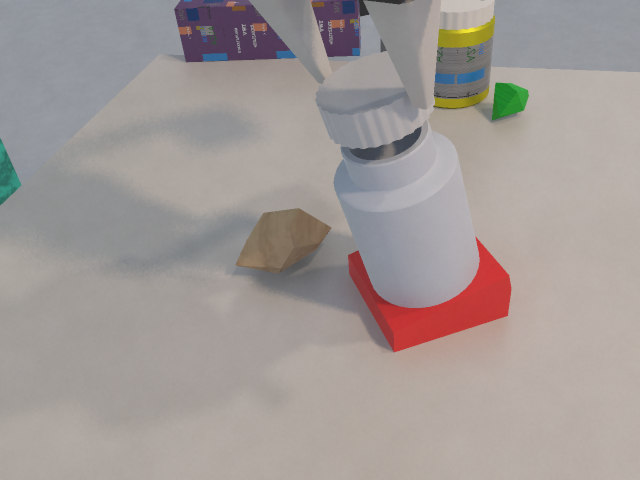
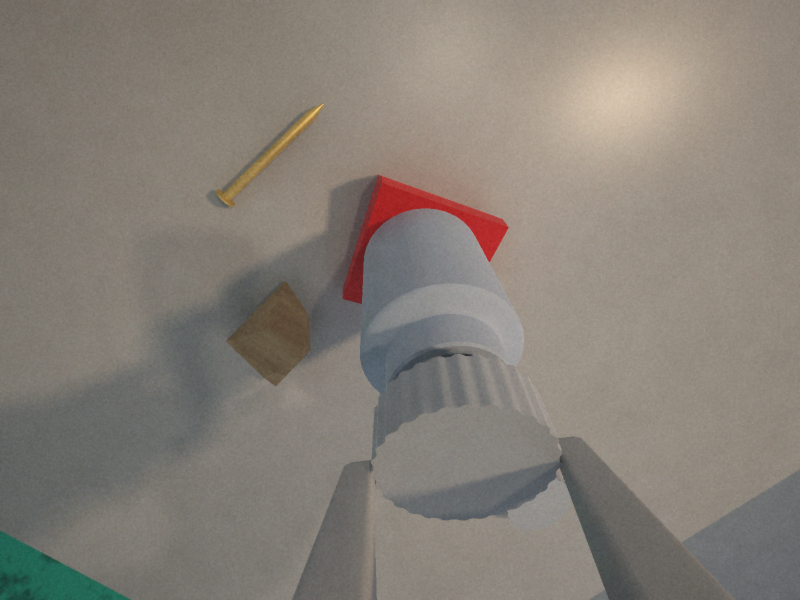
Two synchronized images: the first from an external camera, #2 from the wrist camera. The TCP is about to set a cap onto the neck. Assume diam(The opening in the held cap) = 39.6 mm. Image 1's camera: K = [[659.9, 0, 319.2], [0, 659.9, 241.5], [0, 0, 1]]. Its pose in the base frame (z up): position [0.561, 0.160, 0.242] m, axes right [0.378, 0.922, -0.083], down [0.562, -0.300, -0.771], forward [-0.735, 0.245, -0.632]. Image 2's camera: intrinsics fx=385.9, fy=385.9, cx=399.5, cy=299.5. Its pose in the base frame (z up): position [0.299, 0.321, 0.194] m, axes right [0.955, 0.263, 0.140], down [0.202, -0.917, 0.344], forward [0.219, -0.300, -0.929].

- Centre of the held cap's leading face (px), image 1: (380, 114)
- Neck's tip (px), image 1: (384, 135)
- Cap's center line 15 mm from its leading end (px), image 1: (370, 83)
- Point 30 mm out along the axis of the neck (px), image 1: (365, 74)
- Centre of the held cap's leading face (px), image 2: (456, 417)
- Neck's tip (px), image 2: (451, 393)
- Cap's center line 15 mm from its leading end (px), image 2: (465, 466)
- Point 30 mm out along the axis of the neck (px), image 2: (473, 491)
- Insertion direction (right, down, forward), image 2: [-0.06, -0.55, 0.83]
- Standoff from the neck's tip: 9.7 mm
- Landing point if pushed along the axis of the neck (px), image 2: (450, 390)
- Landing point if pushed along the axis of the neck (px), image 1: (385, 133)
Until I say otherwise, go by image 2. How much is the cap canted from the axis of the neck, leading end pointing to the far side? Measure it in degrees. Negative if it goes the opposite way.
1
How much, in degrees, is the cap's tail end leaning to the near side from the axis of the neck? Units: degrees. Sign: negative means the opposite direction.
1
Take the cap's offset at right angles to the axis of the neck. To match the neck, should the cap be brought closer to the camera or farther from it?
Farther
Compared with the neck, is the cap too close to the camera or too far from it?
Too close
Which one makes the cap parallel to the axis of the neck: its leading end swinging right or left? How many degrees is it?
Left, 2 degrees
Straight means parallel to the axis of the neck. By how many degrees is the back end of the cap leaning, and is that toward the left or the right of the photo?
2°, toward the left.
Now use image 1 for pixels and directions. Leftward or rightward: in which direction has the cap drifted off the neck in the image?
Rightward
